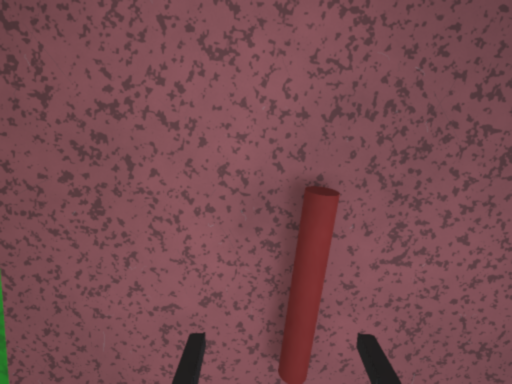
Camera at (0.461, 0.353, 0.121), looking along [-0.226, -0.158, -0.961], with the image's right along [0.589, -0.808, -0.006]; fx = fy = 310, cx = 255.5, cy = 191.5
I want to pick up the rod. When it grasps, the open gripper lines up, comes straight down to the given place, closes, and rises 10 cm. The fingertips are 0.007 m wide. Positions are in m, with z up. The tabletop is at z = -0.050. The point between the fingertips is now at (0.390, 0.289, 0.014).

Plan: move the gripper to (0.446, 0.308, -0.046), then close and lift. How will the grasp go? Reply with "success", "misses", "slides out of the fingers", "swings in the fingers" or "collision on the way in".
misses

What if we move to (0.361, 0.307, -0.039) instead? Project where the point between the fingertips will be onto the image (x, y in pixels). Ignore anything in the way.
(220, 293)

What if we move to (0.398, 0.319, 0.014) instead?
(233, 289)
